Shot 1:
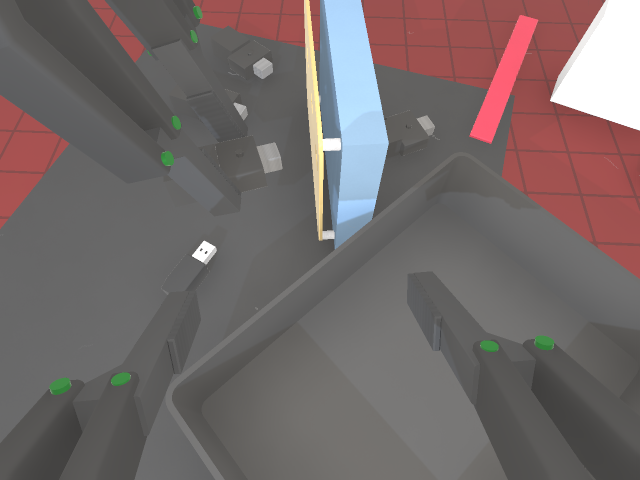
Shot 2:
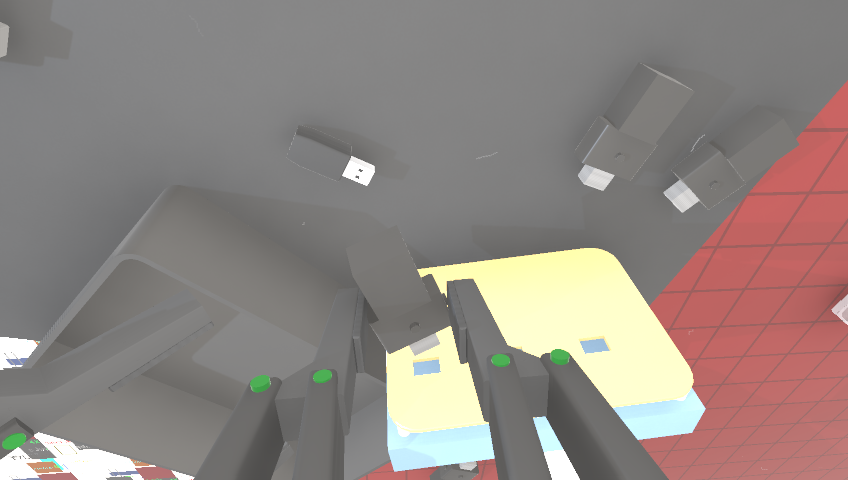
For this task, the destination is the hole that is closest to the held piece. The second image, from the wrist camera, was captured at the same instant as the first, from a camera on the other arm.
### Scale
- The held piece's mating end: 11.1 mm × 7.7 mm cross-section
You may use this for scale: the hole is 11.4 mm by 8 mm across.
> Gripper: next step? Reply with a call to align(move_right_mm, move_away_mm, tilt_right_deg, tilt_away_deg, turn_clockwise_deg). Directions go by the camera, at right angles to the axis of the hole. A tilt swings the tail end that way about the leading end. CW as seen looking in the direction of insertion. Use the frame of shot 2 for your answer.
align(-0.8, 2.0, 13, 0, 12)

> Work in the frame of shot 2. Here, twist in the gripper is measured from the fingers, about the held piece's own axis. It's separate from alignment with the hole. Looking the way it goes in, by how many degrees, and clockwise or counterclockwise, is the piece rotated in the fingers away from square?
It's rotated 12° counterclockwise away from square.

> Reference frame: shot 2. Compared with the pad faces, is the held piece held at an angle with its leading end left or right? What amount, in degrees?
16° right
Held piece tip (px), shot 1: (279, 155)
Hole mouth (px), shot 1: (316, 157)
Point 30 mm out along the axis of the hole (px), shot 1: (253, 161)
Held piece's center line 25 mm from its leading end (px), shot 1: (226, 167)
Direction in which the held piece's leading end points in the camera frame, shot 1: [0.96, -0.26, 0.14]
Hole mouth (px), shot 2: (426, 366)
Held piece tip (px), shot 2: (425, 343)
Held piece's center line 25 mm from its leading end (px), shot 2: (403, 302)
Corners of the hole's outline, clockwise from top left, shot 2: (412, 360), (438, 356), (440, 372), (413, 375)
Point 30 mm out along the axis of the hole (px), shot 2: (419, 319)
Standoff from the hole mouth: 17.7 mm
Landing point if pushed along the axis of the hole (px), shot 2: (428, 369)
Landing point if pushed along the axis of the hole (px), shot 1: (316, 153)

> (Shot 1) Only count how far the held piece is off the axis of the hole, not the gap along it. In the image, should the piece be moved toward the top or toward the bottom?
Bottom

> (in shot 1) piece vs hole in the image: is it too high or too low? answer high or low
high
